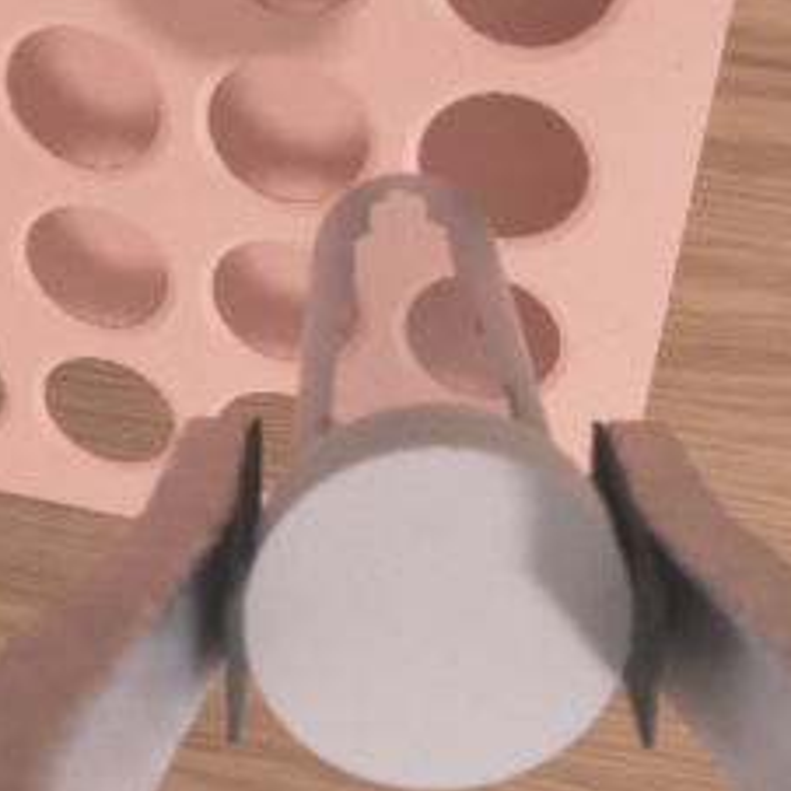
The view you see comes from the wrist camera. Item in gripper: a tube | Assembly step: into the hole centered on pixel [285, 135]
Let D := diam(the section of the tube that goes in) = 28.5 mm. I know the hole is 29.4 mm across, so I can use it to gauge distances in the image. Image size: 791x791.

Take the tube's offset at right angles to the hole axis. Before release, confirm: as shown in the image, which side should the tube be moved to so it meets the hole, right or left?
Left
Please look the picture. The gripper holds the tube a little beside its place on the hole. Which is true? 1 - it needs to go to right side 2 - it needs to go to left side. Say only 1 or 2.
2
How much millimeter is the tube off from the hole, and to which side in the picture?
25.7 mm to the right
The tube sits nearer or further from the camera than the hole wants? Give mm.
Nearer, 11.4 mm.
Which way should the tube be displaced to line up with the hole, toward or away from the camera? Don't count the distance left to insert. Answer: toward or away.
away
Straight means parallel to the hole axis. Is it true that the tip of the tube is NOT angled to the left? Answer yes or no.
no
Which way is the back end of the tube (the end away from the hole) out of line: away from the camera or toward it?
Toward it
